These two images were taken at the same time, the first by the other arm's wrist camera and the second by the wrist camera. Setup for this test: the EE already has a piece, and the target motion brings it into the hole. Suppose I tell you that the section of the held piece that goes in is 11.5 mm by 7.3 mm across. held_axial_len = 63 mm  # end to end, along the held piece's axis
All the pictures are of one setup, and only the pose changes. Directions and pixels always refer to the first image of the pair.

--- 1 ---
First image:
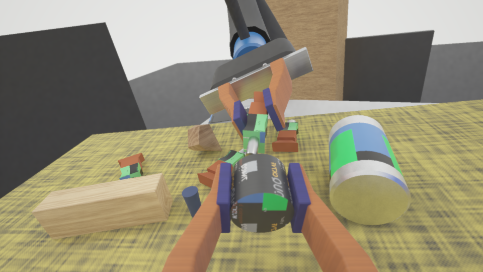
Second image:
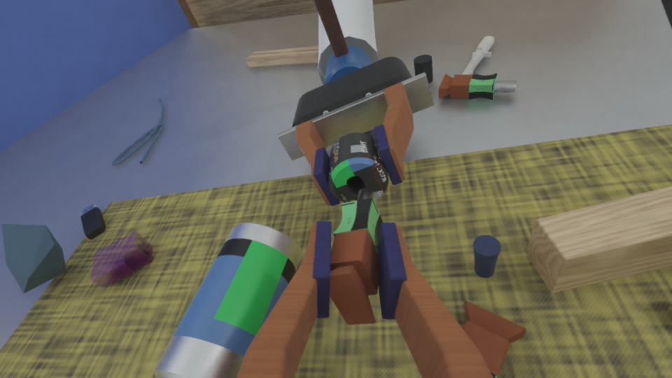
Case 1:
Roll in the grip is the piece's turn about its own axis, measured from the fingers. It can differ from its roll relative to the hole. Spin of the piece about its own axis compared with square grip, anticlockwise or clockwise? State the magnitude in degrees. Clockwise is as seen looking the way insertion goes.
anticlockwise, 24 degrees
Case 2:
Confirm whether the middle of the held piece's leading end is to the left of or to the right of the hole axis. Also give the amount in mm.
left, 5.7 mm
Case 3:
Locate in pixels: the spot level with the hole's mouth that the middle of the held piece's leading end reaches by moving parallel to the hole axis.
(251,171)
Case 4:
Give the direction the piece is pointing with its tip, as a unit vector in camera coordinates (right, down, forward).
[-0.16, 0.64, -0.75]

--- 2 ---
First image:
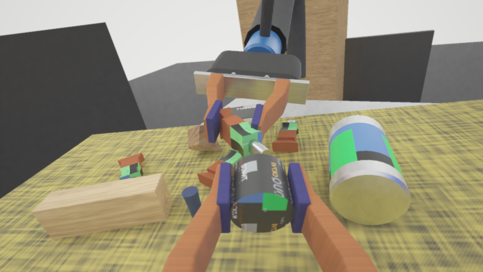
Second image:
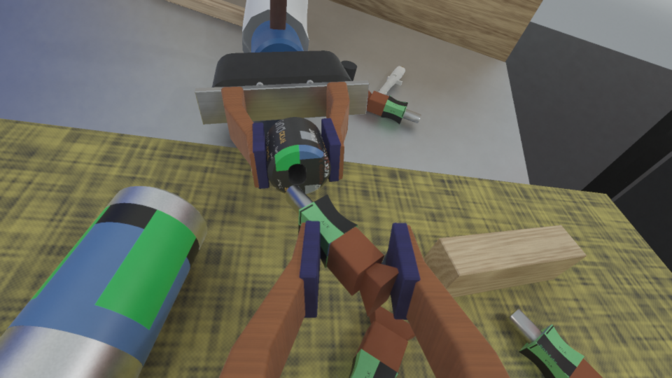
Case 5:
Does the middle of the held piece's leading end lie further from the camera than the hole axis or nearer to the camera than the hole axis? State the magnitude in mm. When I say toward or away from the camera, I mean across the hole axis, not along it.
further, 0.8 mm
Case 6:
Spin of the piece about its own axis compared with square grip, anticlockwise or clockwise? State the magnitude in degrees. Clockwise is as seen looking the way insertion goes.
clockwise, 5 degrees
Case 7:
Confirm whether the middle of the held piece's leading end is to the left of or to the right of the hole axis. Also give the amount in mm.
right, 4.2 mm
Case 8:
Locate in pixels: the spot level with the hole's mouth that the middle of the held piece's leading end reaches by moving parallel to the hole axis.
(267,171)
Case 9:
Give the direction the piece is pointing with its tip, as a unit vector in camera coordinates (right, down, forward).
[0.48, 0.39, -0.79]

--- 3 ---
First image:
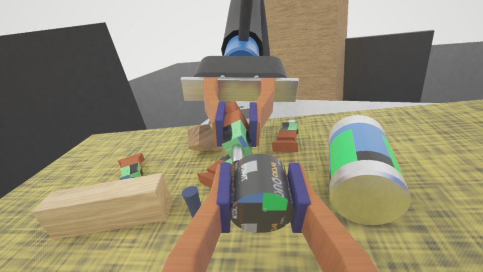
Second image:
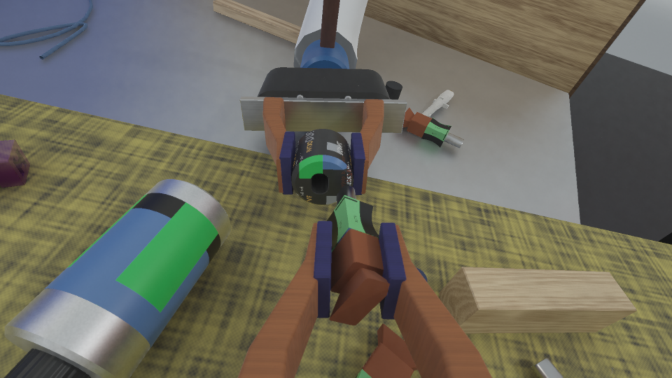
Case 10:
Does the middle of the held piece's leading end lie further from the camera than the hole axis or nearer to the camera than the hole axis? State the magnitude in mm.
further, 0.6 mm
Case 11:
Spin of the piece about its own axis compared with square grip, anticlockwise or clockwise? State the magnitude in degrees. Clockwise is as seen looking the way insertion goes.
clockwise, 26 degrees
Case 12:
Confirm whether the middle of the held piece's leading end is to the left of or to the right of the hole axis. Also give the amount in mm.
left, 13.3 mm
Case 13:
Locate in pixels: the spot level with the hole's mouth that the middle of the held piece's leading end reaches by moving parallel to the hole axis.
(239,173)
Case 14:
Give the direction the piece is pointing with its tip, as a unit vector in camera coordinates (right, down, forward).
[0.05, 0.57, -0.82]

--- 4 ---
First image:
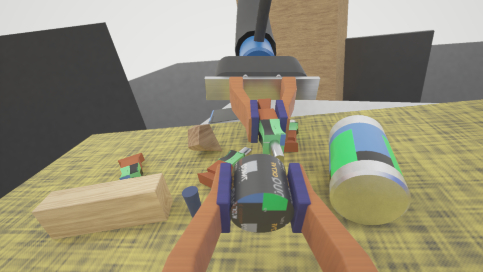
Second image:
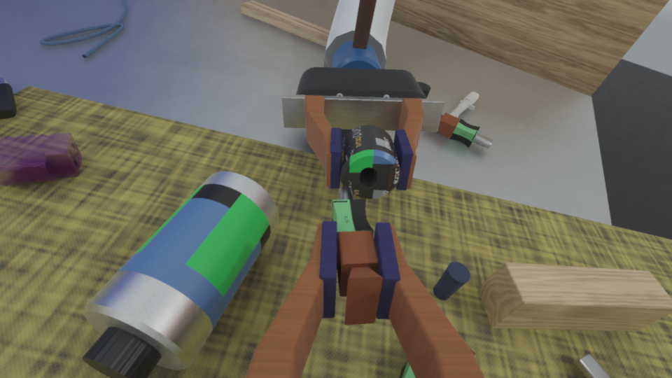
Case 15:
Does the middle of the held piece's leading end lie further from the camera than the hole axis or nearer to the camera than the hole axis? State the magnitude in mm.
further, 4.7 mm
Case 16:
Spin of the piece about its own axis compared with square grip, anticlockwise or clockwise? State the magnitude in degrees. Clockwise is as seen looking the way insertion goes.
0 degrees
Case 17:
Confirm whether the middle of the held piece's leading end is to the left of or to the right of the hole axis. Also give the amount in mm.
right, 12.2 mm
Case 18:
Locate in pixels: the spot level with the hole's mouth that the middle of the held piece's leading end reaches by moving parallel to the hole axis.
(281,174)
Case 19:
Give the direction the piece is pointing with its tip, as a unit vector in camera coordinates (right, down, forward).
[0.09, 0.58, -0.81]

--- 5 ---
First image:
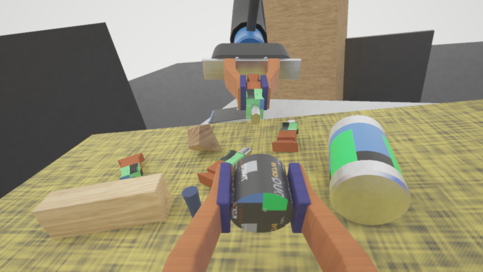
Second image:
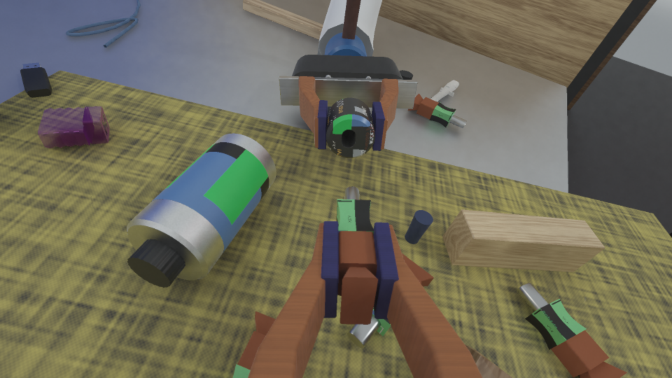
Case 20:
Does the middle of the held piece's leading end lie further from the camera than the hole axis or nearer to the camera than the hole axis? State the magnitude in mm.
0.0 mm
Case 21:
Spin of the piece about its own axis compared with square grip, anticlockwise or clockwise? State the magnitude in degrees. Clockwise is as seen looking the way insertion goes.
0 degrees
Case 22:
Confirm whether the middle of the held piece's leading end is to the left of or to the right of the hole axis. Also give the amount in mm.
0.0 mm
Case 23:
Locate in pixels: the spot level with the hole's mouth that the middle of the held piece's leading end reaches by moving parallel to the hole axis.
(260,171)
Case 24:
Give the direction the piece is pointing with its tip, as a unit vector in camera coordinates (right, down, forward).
[0.00, 0.59, -0.81]

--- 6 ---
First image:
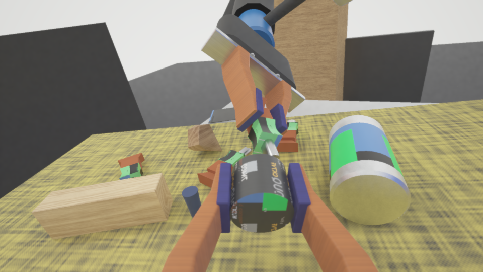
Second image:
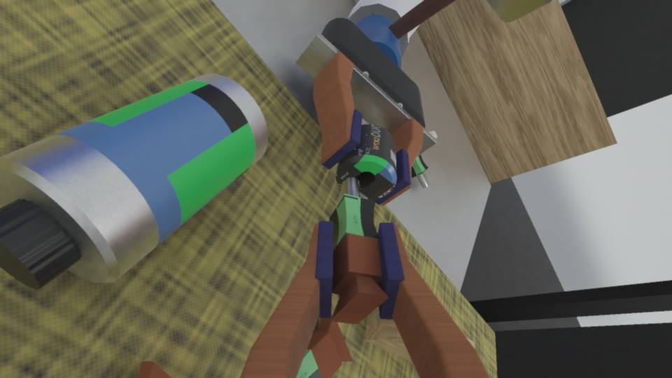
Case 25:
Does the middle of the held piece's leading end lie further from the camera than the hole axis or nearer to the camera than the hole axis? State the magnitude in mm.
further, 1.6 mm
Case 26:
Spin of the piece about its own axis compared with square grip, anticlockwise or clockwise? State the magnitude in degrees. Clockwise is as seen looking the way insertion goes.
clockwise, 19 degrees
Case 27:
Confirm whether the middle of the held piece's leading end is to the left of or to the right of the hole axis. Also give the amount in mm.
right, 8.6 mm
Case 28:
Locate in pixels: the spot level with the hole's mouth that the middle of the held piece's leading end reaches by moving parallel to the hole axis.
(274,171)
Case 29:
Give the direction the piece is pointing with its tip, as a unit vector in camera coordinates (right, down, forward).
[0.15, 0.60, -0.79]
